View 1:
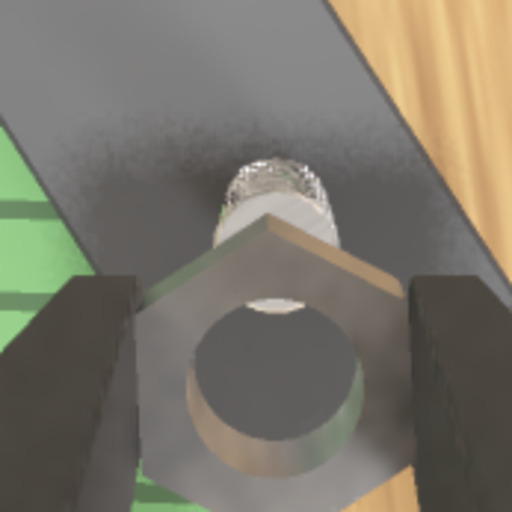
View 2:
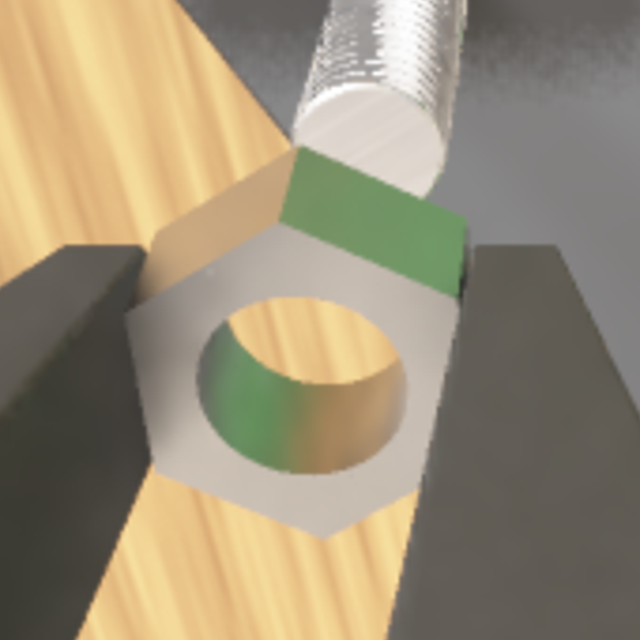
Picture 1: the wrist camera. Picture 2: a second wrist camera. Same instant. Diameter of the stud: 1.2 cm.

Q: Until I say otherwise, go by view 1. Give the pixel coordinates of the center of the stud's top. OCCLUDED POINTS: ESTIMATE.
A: [276, 251]

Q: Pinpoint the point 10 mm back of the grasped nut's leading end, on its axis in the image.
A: [275, 387]

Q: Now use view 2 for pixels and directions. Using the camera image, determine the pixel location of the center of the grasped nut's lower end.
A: [321, 300]

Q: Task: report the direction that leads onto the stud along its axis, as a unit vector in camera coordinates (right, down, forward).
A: [0.00, -0.52, 0.85]

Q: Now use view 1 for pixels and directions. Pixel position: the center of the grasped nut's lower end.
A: [275, 358]

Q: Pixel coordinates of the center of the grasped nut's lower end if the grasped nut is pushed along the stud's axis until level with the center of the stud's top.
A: [275, 294]

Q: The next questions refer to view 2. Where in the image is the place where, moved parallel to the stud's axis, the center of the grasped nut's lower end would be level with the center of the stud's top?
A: [365, 106]

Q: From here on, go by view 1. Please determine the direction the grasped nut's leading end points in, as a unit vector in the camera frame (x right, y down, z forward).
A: [0.00, 0.04, 1.00]

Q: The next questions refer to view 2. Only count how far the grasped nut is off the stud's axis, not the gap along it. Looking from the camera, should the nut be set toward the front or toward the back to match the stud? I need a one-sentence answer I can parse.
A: It should be set toward the back.

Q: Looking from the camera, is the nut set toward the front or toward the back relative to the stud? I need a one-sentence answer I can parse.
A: It is set toward the front.

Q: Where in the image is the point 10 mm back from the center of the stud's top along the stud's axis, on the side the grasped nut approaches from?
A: [354, 216]

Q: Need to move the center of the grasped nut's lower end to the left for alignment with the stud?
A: No

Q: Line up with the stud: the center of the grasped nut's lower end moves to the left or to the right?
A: Right

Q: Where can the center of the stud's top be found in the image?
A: [367, 154]

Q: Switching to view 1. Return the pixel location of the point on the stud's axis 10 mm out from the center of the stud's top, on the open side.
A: [276, 267]

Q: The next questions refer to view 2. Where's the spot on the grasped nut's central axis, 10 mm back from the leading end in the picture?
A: [302, 386]
